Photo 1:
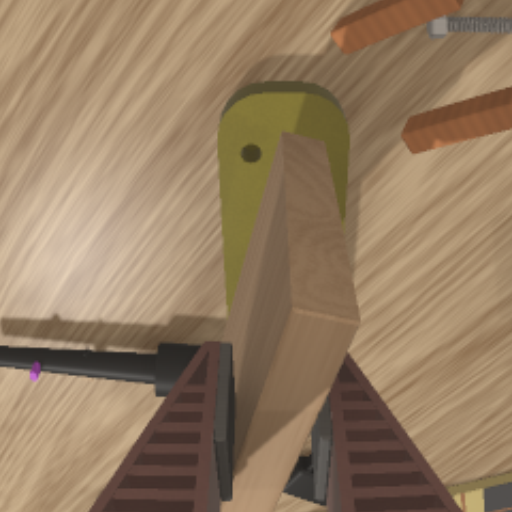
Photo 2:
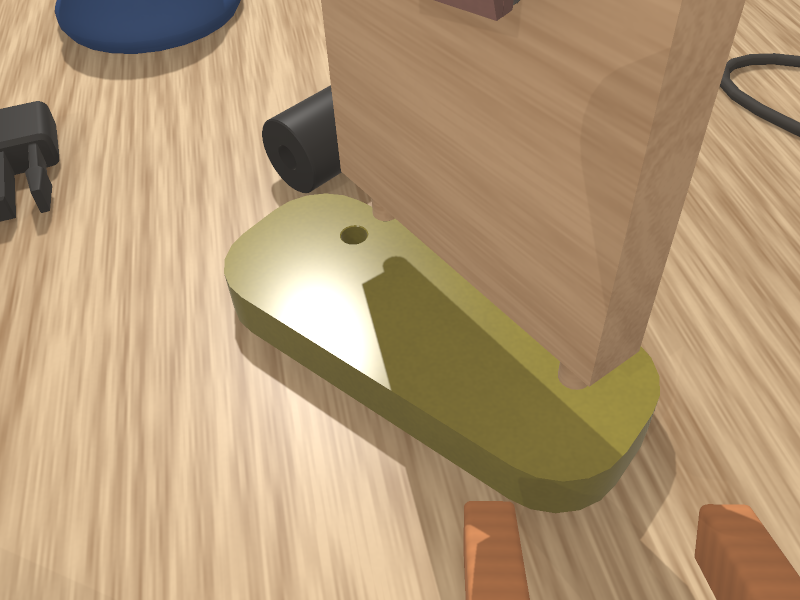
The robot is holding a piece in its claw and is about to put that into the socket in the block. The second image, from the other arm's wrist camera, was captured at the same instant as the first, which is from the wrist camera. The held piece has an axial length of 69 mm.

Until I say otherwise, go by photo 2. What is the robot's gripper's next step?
Turn the piece 15° counterclockwise, as seen from its back end. Move the piece 3 mm left and 6 mm away from the camera. Then push it straight in.

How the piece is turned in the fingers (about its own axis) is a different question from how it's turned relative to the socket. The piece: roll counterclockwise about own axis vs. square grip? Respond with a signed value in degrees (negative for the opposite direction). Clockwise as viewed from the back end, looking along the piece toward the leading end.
-15
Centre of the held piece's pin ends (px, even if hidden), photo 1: [268, 228]
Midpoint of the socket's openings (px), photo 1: [253, 234]
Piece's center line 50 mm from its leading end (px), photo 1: [269, 371]
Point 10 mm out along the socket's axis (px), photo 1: [252, 255]
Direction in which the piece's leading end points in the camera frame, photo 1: [-0.02, -0.65, 0.76]
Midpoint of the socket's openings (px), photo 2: [454, 287]
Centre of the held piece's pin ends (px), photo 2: [470, 288]
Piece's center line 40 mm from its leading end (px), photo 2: [480, 57]
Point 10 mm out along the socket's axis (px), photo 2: [455, 244]
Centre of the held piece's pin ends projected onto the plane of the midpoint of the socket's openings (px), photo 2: [469, 316]
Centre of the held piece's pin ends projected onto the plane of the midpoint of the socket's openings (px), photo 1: [268, 215]
